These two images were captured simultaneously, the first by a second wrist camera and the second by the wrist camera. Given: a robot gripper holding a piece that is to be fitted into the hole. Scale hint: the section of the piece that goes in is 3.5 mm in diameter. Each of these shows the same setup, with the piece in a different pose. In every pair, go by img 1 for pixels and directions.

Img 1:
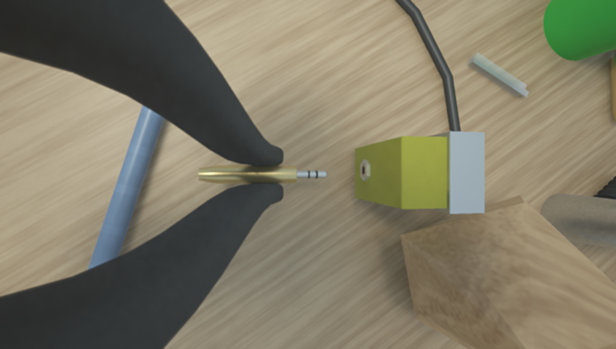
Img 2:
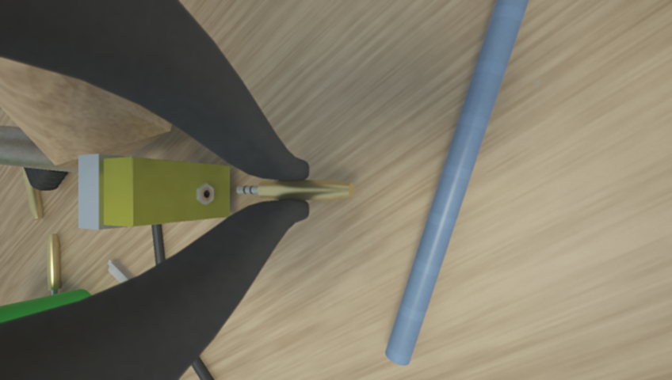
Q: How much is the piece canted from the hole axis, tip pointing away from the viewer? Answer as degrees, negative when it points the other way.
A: 2
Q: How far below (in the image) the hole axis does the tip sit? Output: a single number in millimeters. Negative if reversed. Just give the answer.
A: 1.9

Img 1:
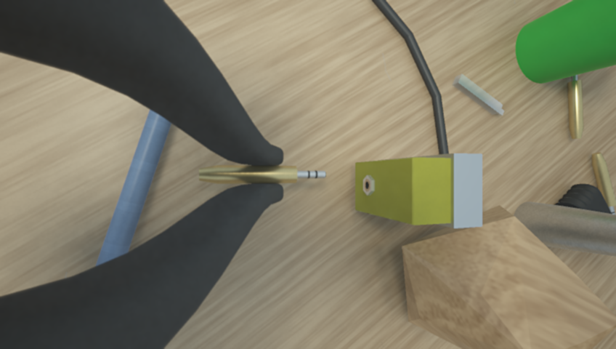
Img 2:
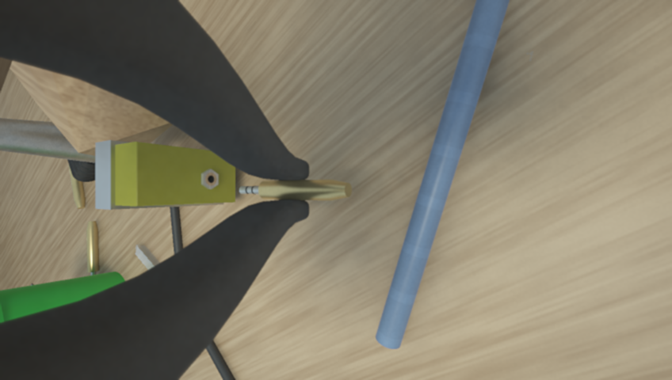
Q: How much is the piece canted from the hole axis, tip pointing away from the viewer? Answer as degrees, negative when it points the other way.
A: 0
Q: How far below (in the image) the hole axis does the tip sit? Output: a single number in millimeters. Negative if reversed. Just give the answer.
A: -5.1

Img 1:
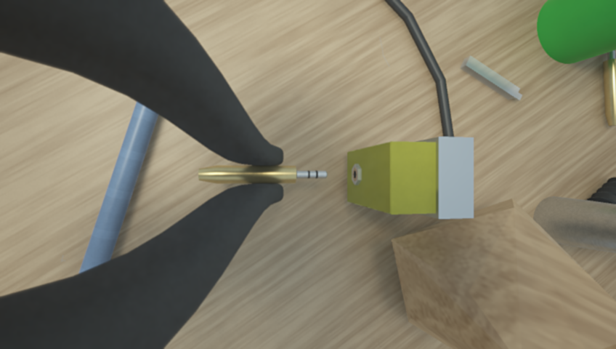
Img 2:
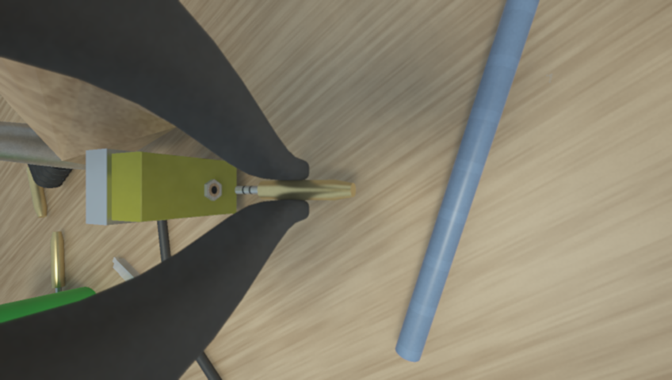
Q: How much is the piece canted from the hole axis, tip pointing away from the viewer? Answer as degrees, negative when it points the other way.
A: 0
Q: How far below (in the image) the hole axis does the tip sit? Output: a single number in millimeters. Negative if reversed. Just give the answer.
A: 0.0
